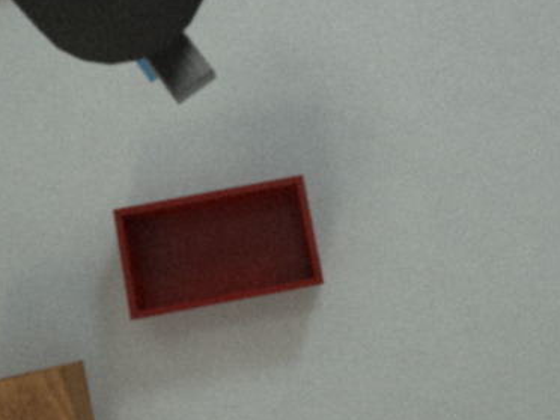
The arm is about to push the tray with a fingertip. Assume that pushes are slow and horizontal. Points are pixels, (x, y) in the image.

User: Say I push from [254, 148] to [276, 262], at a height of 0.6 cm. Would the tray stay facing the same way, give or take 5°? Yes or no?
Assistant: No
